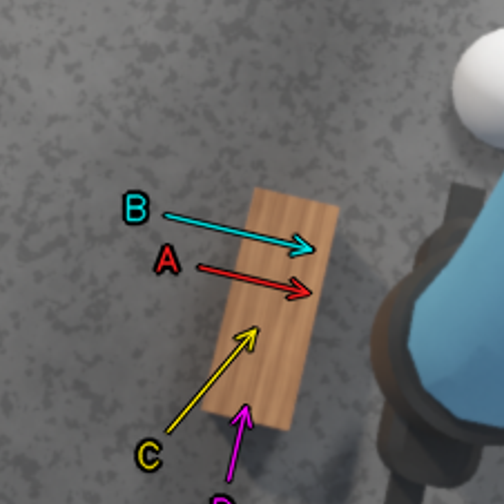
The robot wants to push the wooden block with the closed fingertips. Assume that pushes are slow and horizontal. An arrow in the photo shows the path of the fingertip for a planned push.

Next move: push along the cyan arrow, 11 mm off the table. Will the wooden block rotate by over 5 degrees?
Yes.
